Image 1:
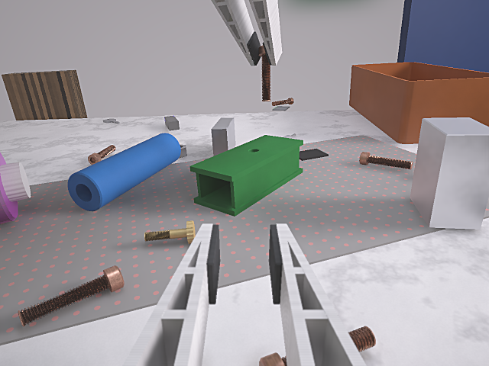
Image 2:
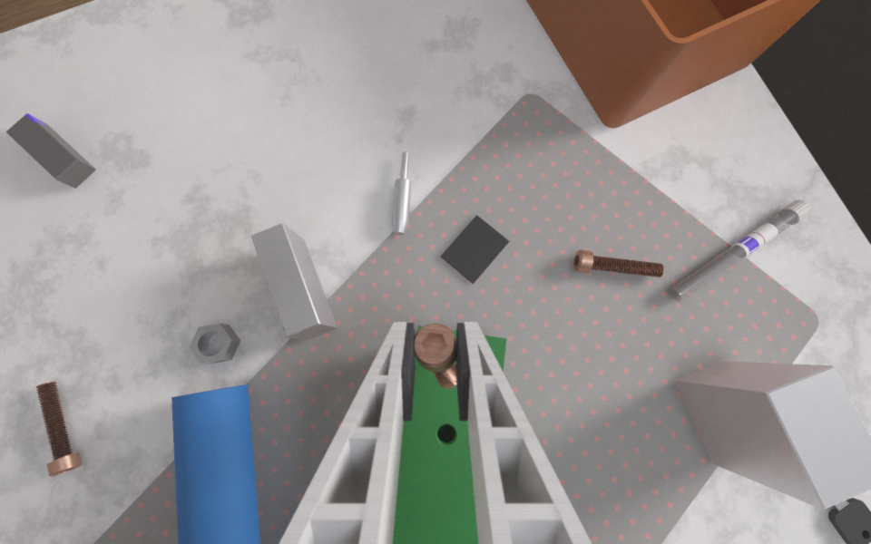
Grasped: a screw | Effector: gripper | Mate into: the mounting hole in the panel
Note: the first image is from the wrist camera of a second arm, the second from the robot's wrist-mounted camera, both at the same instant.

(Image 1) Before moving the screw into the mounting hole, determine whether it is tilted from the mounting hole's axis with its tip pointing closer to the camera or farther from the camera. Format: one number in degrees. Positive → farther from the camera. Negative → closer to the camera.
-17

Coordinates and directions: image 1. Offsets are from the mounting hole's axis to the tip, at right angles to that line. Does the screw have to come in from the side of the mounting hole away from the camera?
Yes

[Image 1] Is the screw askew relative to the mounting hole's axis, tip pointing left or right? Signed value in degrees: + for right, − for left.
-1

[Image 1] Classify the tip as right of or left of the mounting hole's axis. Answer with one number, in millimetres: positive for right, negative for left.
+12.3
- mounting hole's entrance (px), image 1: [253, 150]
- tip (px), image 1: [266, 101]
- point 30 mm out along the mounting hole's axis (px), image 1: [252, 115]
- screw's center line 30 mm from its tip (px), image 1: [266, 65]
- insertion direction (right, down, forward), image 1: [0.05, 0.92, 0.39]
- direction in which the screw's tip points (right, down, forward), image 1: [0.02, 0.99, 0.11]
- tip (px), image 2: [448, 378]
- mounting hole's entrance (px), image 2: [446, 434]
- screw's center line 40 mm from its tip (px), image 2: [436, 349]
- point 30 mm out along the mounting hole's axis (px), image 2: [448, 451]
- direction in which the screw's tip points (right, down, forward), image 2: [0.11, 0.44, 0.89]
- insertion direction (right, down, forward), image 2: [0.00, 0.19, 0.98]
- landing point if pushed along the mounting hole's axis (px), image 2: [445, 372]
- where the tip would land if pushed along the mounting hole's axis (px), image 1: [267, 141]

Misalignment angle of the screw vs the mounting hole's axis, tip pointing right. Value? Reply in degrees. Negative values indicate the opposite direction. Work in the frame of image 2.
+6
